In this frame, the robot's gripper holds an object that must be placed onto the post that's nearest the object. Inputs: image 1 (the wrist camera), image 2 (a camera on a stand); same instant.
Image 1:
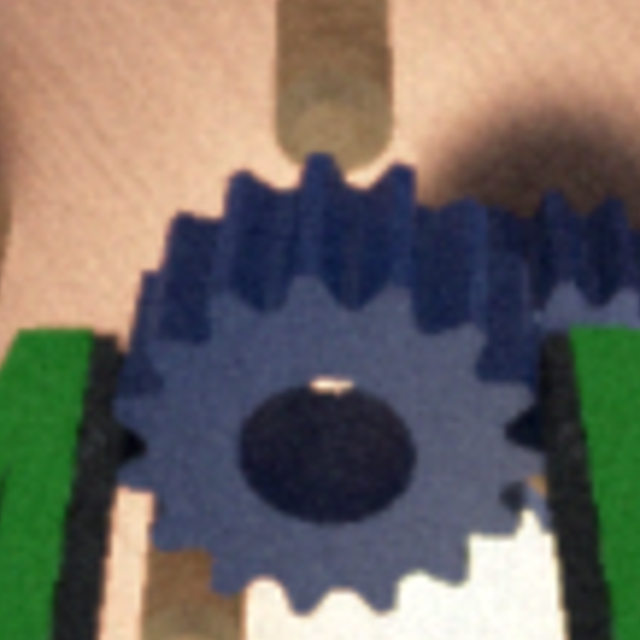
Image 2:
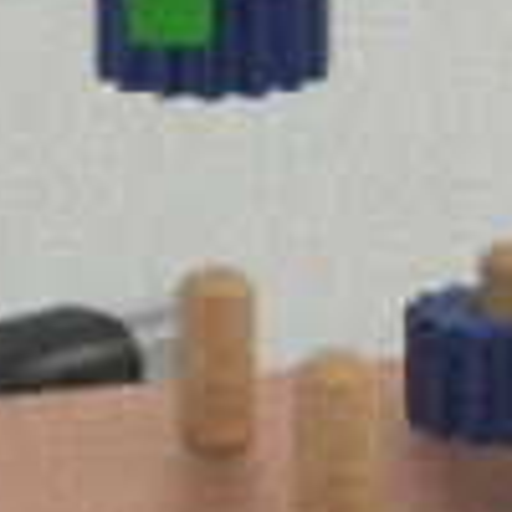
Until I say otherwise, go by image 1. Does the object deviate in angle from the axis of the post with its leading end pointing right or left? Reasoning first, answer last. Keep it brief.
Leading end at [336, 321]
10 mm back along its center line: [327, 437]
If it were straight, that would be at [337, 438]
The difference has a component of 9.5 px left
At about 19.19 px/mm, that's 9.5 / 19.19 = 0.5 mm
Its back end leans asin(0.5 / 10) = 3° that way, so its leading end points right
So: right

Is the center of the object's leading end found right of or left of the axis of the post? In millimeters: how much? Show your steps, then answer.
Leading end at [336, 321], post at [333, 136]
Gap along the axis ≈ 19.8 mm
Pushed straight on, it lands at [336, 131]
Its miss has a component of 2.8 px right
Scale that way ≈ 15.85 px/mm
Offset = 2.8 / 15.85 = 0.2 mm
So: right, 0.2 mm

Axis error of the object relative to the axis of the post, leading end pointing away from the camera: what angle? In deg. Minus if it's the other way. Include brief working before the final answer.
Leading end at [336, 321]
10 mm back along its center line: [327, 437]
If it were straight, that would be at [337, 438]
The difference has a component of 0.1 px farther from the camera
At about 15.26 px/mm, that's 0.1 / 15.26 = 0.0 mm
Its back end leans asin(0.0 / 10) = 0° that way
So: 0
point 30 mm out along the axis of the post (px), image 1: [333, 445]
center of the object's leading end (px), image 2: [212, 71]
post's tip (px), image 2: [216, 273]
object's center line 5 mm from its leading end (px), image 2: [212, 20]
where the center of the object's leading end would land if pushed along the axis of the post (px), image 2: [213, 272]
